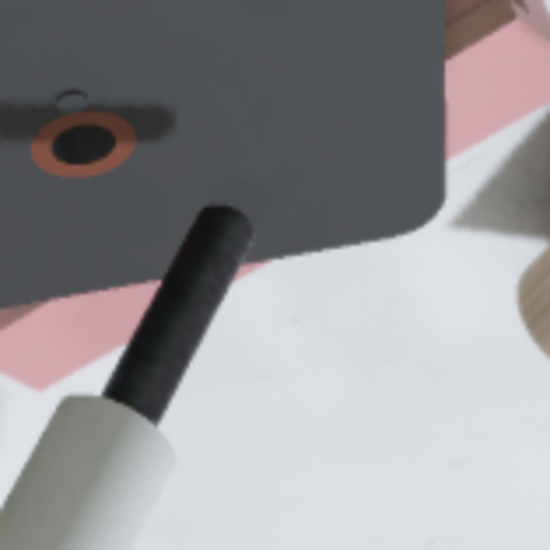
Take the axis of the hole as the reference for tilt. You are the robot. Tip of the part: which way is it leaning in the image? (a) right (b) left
a
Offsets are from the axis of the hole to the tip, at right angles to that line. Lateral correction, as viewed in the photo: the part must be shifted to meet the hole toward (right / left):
Left
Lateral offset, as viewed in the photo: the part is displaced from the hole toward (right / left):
Right
